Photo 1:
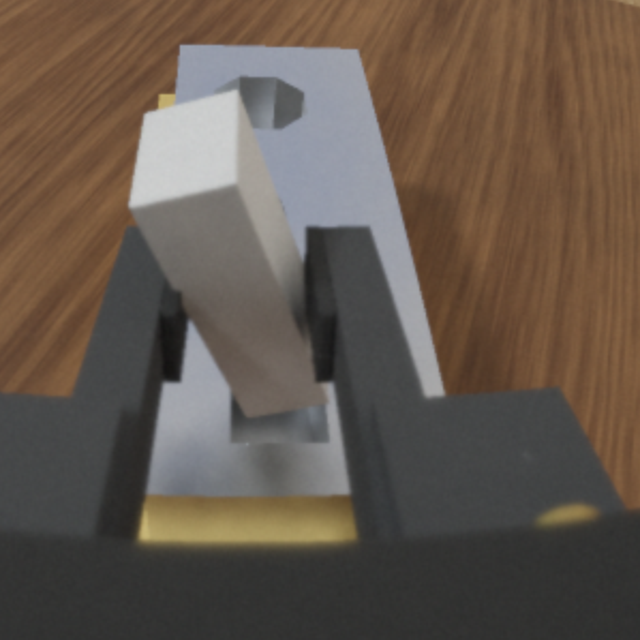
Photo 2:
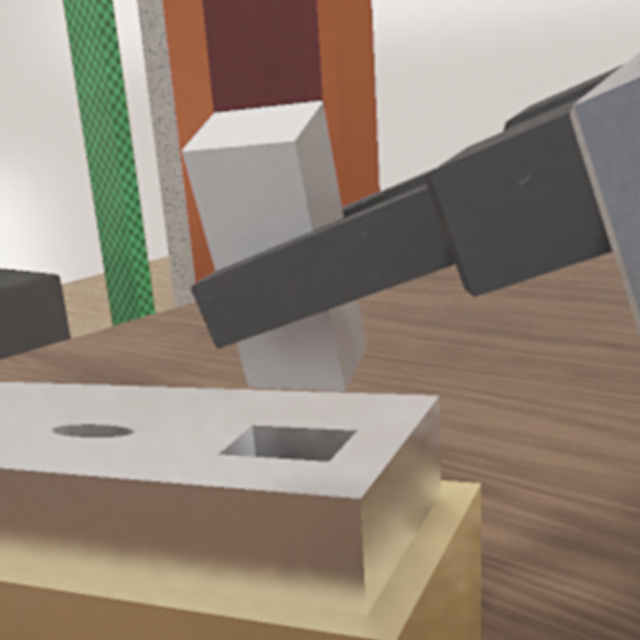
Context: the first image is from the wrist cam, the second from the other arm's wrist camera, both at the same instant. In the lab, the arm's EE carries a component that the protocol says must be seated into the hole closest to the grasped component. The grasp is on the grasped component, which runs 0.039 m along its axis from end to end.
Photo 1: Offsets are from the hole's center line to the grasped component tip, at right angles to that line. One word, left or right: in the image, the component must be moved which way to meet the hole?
left
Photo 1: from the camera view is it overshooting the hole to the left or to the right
to the right
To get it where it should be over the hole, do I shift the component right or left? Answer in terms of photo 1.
left
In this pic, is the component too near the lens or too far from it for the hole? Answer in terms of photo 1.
Too near
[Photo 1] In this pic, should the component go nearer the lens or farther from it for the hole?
Farther
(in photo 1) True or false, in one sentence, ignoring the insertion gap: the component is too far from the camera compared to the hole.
False, it is not too far from the camera.
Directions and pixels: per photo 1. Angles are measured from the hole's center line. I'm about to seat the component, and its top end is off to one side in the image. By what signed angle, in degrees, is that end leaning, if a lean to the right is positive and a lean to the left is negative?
-19°
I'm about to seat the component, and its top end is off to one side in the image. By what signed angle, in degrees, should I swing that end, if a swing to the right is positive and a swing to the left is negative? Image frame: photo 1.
19°
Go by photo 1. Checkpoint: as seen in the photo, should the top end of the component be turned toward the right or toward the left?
right
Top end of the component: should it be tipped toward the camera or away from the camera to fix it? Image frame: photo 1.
away
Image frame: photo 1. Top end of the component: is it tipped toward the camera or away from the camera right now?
toward
